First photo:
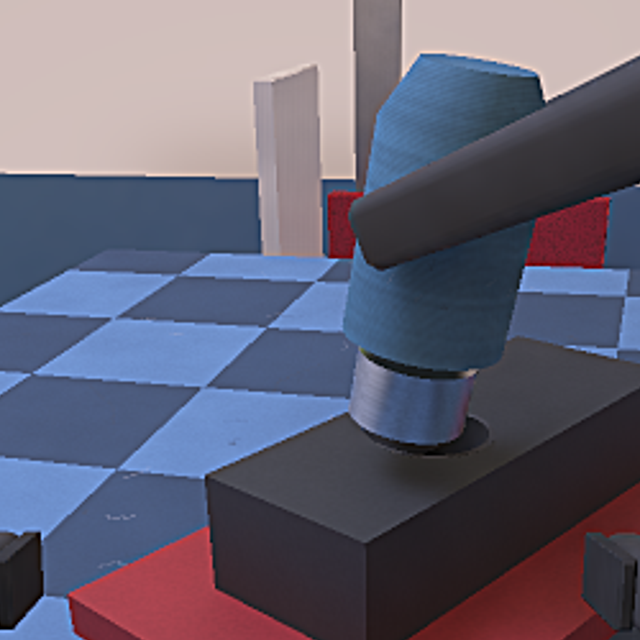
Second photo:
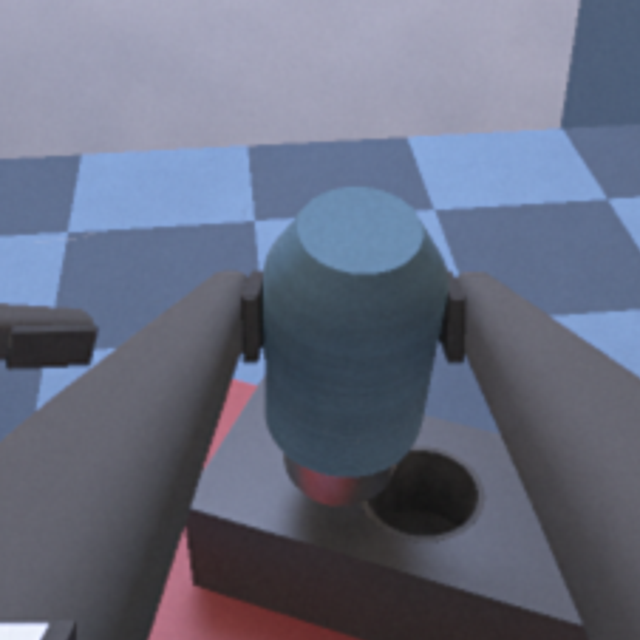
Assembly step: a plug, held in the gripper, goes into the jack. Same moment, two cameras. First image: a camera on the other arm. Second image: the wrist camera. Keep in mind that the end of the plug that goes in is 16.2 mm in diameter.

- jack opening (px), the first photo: (433, 432)
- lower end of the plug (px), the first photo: (402, 433)
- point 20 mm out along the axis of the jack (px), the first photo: (436, 302)
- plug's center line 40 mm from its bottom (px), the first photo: (464, 134)
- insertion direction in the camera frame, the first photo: [0.04, 0.87, 0.49]
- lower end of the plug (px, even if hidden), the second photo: (338, 465)
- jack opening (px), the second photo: (421, 491)
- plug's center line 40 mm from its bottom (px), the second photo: (356, 276)
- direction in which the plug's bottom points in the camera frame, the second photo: [-0.05, 0.69, 0.72]
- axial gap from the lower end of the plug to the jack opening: 5 mm
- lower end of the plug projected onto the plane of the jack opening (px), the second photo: (338, 488)
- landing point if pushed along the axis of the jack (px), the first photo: (402, 464)

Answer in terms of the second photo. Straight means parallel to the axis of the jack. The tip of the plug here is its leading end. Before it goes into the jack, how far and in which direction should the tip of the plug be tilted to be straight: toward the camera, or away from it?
10° toward the camera

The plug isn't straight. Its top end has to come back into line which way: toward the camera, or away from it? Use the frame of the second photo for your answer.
away

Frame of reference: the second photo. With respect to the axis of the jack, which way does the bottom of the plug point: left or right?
left

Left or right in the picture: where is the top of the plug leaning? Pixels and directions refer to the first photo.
Right

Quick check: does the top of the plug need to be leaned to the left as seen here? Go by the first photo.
Yes.
